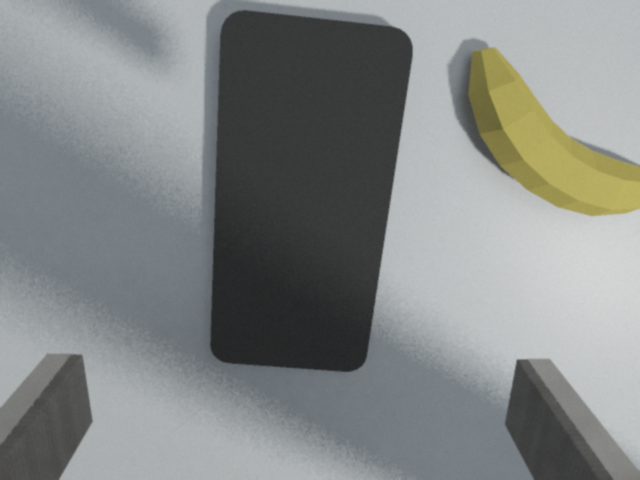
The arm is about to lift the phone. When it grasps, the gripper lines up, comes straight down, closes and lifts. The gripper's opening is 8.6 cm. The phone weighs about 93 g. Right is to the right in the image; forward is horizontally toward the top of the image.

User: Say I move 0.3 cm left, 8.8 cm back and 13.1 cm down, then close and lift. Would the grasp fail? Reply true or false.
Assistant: true

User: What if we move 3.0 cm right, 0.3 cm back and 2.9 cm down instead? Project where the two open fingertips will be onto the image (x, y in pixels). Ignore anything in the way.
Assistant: [254, 325] and [581, 329]

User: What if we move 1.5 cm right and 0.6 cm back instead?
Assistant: [165, 409] and [575, 412]

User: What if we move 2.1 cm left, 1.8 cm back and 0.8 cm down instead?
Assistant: [22, 436] and [397, 438]

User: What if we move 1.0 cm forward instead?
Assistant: [81, 345] and [515, 350]
